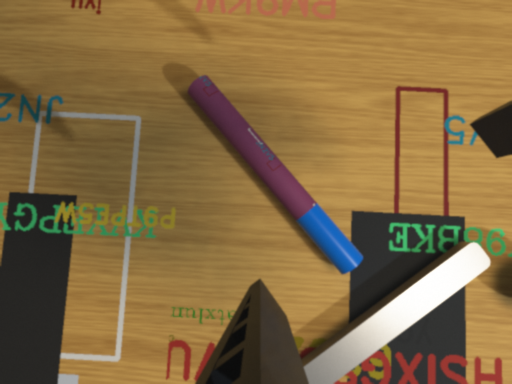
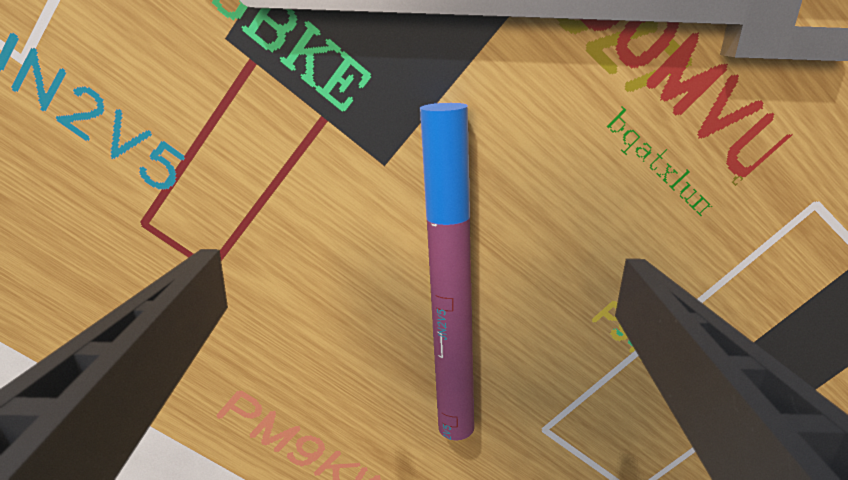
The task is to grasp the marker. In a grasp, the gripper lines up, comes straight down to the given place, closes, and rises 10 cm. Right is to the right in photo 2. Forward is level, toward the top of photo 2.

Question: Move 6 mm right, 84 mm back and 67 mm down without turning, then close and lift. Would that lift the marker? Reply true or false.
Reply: false
